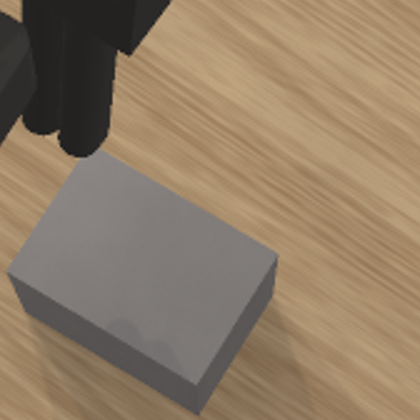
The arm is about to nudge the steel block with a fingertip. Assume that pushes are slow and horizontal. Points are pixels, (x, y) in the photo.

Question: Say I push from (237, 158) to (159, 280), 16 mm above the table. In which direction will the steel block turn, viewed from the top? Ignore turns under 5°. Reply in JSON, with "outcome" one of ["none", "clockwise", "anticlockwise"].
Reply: {"outcome": "none"}
